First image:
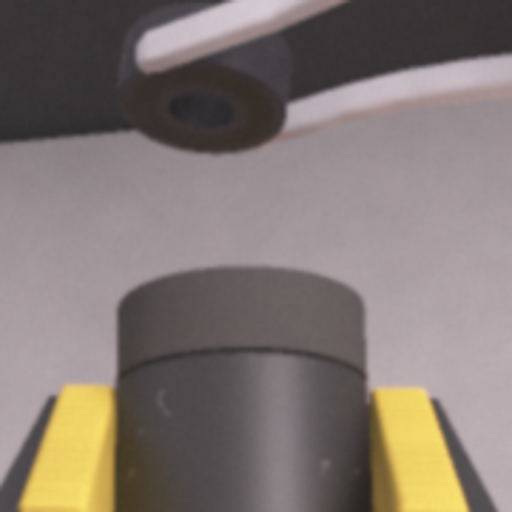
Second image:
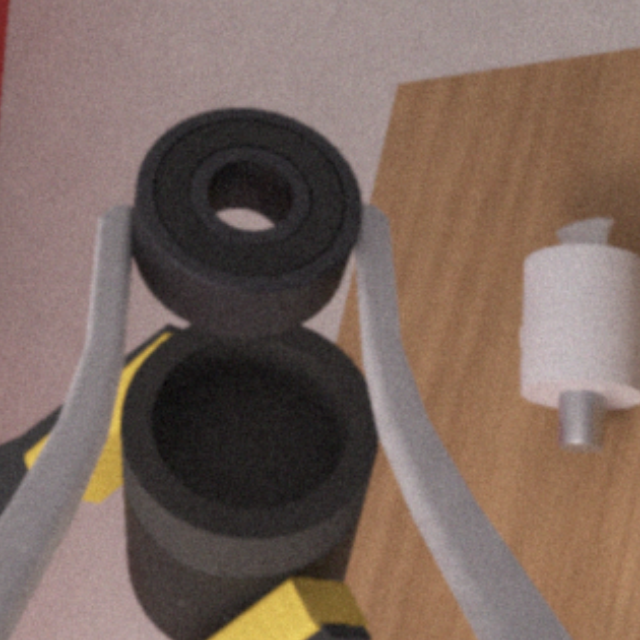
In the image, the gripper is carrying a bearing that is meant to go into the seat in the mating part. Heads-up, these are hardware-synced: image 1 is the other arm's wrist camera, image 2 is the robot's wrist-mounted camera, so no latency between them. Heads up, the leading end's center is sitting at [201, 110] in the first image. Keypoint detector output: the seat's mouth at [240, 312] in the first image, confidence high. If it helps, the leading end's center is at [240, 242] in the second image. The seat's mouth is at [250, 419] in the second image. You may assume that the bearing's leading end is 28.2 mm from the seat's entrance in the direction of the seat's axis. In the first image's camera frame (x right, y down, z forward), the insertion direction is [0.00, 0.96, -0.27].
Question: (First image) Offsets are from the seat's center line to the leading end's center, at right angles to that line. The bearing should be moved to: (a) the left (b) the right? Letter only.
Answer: b
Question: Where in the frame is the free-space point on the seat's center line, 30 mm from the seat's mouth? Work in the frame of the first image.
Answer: [238, 100]
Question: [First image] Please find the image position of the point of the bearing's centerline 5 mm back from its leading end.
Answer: [205, 78]
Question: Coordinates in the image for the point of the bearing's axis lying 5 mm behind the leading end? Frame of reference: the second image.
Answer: [246, 215]
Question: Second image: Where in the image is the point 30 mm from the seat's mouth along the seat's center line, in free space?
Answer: [265, 264]
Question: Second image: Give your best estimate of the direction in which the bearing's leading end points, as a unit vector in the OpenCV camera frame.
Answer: [-0.12, 0.55, 0.82]
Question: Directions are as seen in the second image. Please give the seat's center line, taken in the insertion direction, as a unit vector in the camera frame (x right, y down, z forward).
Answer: [-0.05, 0.63, 0.78]
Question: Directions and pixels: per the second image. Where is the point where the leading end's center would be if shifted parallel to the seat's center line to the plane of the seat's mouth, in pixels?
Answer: [229, 389]
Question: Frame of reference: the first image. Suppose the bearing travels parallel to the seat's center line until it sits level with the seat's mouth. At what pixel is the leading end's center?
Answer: [201, 312]
